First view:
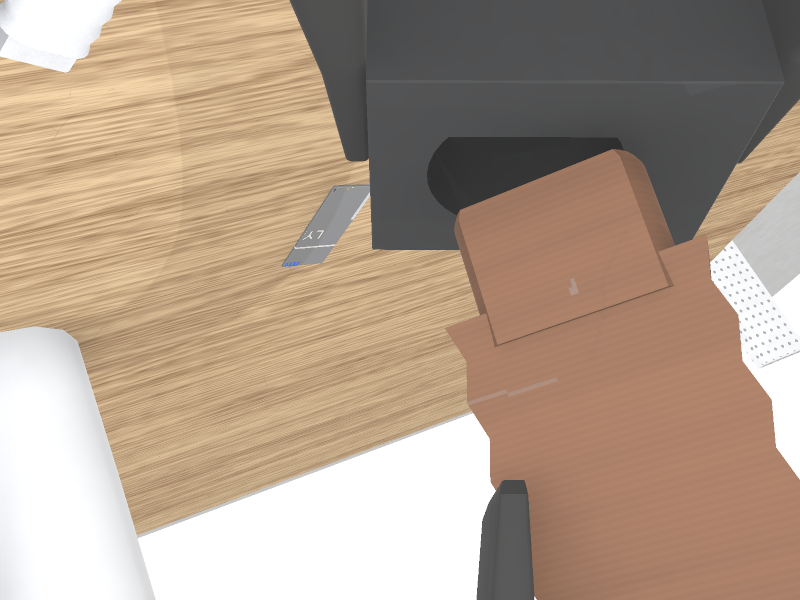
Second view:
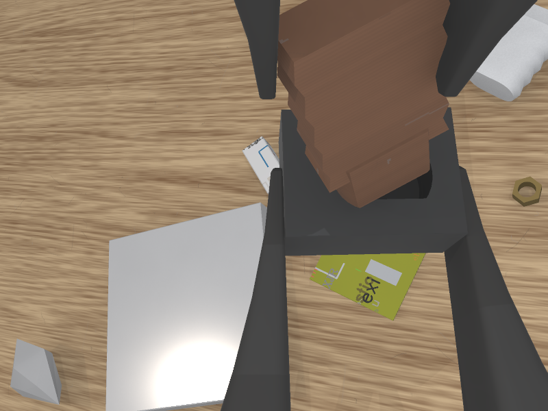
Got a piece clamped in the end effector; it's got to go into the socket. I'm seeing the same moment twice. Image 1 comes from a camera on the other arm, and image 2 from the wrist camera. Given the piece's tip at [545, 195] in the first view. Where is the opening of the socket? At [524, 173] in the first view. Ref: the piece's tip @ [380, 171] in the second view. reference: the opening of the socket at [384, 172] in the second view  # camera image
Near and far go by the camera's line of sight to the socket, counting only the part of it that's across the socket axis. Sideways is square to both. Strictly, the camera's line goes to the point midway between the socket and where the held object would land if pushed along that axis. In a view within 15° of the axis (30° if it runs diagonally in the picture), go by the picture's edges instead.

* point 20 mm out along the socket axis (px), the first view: [542, 367]
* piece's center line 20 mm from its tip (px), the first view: [617, 403]
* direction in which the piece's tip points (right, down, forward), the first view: [-0.26, -0.93, 0.25]
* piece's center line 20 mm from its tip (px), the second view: [368, 104]
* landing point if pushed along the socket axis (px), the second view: [377, 177]
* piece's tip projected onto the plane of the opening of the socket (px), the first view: [542, 168]
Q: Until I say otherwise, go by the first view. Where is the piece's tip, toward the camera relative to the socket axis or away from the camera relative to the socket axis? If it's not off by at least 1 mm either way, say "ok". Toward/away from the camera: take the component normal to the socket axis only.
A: ok
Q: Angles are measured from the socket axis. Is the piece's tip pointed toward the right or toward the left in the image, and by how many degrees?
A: Toward the left, 12°
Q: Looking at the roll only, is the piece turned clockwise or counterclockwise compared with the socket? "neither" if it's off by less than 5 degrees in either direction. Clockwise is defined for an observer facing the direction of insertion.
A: counterclockwise
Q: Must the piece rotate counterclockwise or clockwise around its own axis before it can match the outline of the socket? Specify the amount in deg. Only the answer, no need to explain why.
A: 24 degrees clockwise
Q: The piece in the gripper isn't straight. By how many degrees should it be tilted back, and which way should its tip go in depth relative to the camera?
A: 16°, tip away from the camera
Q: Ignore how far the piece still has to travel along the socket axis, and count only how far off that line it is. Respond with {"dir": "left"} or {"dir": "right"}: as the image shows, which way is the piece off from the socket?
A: {"dir": "right"}
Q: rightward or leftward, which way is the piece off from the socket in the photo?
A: rightward
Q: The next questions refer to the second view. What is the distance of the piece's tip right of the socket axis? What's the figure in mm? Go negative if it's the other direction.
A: -0.9
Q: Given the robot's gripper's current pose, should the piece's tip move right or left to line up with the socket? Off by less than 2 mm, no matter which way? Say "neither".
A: neither
